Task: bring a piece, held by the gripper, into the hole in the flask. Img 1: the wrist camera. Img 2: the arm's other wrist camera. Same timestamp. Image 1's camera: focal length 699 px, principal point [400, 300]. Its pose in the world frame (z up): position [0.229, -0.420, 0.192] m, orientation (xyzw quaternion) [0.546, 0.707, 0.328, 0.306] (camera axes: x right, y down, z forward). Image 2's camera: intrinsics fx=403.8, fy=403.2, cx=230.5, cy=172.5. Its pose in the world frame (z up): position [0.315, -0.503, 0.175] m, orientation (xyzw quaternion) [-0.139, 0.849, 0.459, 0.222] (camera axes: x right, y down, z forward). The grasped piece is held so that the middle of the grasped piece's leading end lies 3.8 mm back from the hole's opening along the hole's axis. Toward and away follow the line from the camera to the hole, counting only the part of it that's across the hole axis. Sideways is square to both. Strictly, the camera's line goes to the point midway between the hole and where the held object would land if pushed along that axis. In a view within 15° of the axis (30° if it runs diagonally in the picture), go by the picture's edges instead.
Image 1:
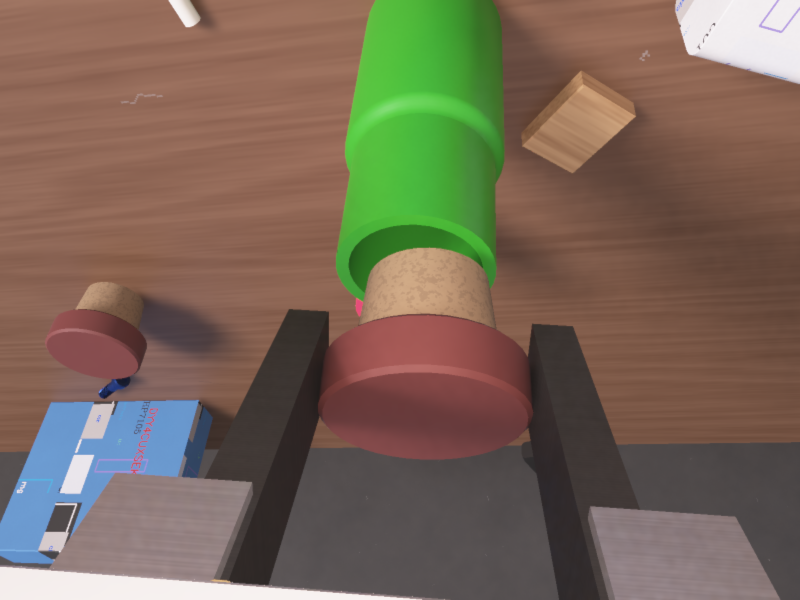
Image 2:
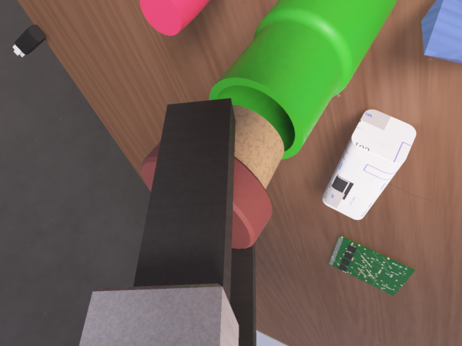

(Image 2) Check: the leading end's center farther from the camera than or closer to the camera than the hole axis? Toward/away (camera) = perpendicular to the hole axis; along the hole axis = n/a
Farther

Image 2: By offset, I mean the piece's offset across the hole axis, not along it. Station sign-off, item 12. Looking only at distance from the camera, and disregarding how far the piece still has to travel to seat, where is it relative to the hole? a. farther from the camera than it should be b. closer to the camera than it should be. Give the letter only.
a

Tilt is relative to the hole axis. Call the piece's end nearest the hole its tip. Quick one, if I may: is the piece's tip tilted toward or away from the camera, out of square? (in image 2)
Toward

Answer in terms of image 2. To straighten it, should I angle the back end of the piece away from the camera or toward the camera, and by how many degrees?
Toward the camera, 3 degrees

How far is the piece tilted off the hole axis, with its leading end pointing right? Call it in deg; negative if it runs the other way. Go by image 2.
1
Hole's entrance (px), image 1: [415, 270]
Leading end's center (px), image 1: [428, 285]
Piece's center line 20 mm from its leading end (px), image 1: [426, 364]
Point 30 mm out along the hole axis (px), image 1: [406, 386]
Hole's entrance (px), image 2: [254, 121]
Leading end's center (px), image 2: [249, 135]
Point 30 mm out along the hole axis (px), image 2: [207, 186]
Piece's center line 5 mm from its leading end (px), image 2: [241, 145]
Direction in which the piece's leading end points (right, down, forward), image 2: [0.54, -0.72, 0.44]
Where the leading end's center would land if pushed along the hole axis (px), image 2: [254, 127]
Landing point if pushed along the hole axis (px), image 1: [429, 272]

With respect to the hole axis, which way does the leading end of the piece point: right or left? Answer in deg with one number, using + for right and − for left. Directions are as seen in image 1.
-2

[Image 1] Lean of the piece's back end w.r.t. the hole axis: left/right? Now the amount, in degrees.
2° right

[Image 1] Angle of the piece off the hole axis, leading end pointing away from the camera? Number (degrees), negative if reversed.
-3

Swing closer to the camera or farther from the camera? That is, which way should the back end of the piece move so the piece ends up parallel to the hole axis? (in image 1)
Closer
